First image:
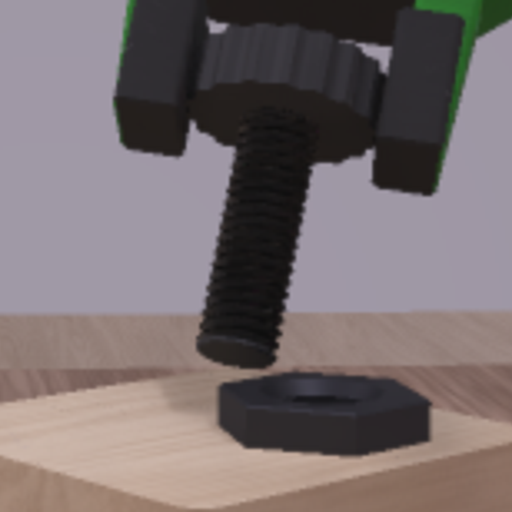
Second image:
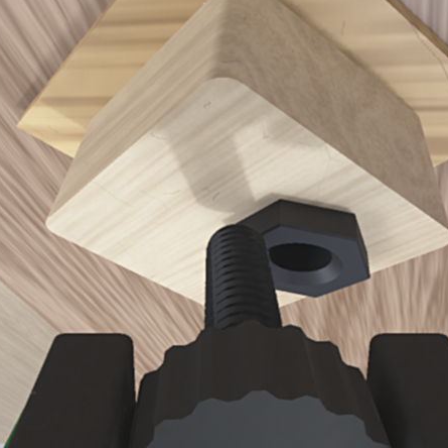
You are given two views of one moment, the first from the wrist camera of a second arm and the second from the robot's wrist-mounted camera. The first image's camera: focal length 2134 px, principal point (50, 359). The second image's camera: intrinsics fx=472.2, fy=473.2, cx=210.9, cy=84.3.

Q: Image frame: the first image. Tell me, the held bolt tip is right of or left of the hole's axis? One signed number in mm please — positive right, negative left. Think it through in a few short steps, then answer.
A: Tip at (235, 356), hole at (322, 391)
Gap along the axis ≈ 2.8 mm
Pushed straight in, it lands at (234, 375)
Its miss has a component of 88.5 px left
Scale that way ≈ 7.2 px/mm
Offset = 88.5 / 7.2 = 12.3 mm
So: -12.3
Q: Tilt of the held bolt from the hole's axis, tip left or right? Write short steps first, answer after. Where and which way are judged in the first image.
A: Tip at (235, 356)
30 mm back along its center line: (273, 163)
If it were straight, that would be at (240, 144)
The difference has a component of 32.3 px right
At about 7.05 px/mm, that's 32.3 / 7.05 = 4.6 mm
Its tail end leans asin(4.6 / 30) = 9° that way, so its tip points left
So: Left
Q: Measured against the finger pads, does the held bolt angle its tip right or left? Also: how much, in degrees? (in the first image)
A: 0°
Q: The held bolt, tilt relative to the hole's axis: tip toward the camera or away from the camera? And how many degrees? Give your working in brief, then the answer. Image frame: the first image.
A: If it were straight, the held bolt would be seen about 79° from end-on
It's seen about 107° from end-on
Its tail end leans 107 - 79 = 28° away from the camera, so its tip points toward the camera
So: 28° toward
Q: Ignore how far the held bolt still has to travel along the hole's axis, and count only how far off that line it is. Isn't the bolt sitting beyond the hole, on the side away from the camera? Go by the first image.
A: Yes
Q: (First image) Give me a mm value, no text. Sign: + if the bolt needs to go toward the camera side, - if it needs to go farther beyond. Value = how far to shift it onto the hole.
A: 9.3
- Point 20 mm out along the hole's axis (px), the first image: (327, 246)
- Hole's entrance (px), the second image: (299, 265)
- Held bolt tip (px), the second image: (236, 250)
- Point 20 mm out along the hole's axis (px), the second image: (301, 374)
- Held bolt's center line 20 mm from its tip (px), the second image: (243, 325)
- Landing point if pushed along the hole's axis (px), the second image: (237, 236)
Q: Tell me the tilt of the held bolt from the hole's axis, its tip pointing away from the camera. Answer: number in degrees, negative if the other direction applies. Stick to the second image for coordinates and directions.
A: 28
